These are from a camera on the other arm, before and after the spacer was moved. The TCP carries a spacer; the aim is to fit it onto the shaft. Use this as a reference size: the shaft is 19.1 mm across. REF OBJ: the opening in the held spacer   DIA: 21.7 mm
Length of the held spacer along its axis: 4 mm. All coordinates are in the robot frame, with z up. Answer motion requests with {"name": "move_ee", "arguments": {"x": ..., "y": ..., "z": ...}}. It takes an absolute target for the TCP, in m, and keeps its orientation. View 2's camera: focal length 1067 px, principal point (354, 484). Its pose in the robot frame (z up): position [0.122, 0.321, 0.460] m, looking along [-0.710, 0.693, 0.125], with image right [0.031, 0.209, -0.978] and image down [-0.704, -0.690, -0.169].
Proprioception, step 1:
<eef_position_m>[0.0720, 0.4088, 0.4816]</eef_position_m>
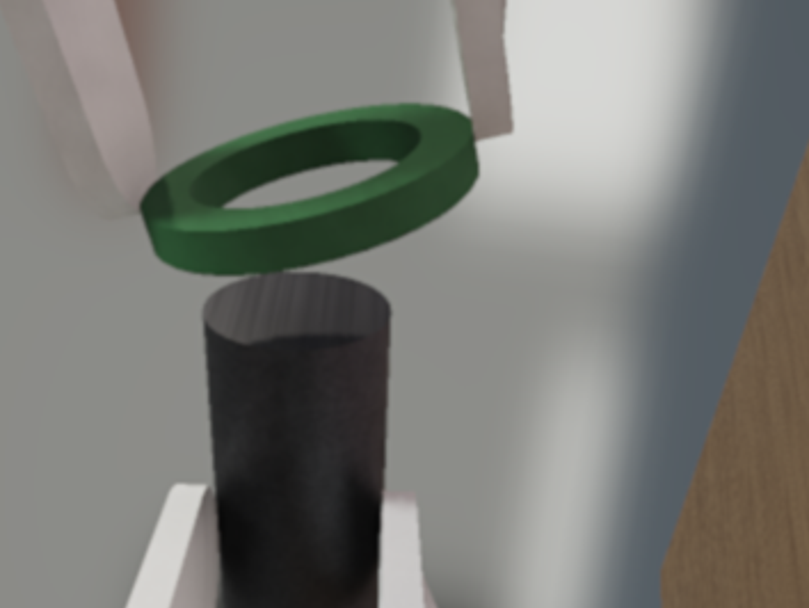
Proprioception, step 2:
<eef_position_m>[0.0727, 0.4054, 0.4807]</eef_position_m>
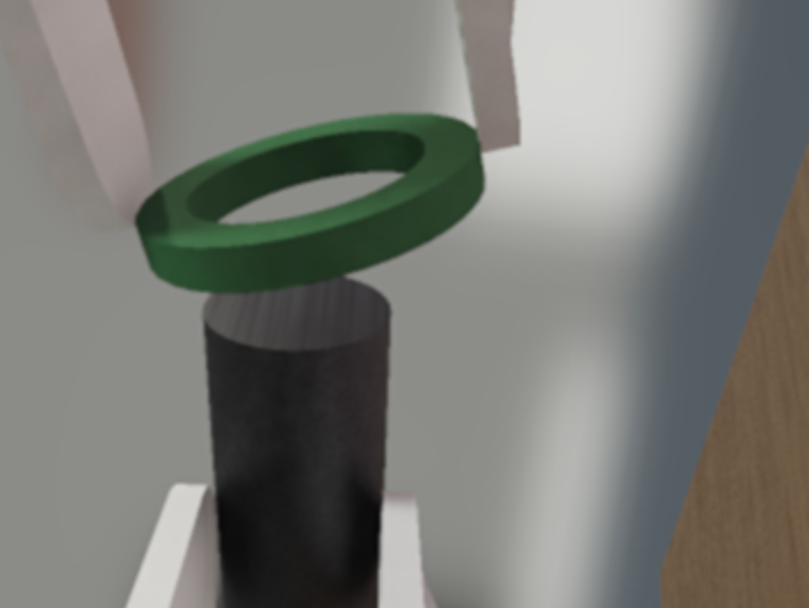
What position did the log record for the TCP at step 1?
[0.0720, 0.4088, 0.4816]
